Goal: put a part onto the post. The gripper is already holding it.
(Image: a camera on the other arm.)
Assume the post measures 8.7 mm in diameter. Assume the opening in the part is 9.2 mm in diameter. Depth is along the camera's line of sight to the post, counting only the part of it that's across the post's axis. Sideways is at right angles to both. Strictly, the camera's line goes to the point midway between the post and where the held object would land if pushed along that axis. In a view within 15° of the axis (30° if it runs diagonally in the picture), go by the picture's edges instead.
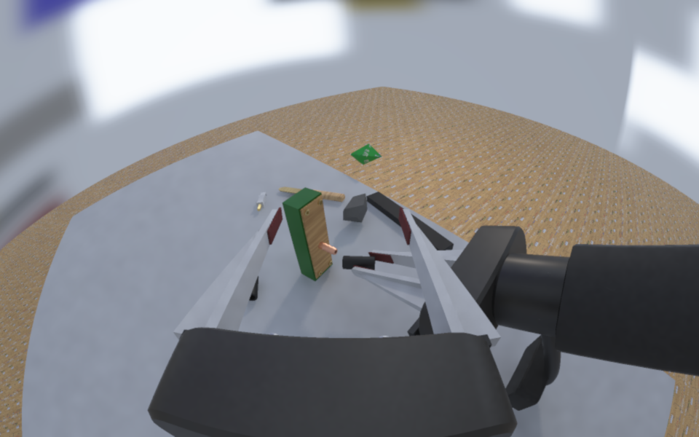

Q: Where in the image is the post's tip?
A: (335, 251)
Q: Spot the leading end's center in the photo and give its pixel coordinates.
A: (343, 262)
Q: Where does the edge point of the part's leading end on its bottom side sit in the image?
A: (342, 269)
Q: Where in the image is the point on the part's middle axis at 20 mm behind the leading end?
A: (362, 263)
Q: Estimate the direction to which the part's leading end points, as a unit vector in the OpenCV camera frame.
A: [-0.99, -0.01, 0.15]
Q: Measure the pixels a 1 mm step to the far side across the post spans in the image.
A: 0.5
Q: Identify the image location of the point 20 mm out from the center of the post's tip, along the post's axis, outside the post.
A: (350, 258)
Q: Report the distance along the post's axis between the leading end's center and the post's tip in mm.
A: 13 mm
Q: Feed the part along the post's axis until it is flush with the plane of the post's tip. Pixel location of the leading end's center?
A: (333, 257)
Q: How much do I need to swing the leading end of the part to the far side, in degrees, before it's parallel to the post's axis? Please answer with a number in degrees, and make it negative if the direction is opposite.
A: 17
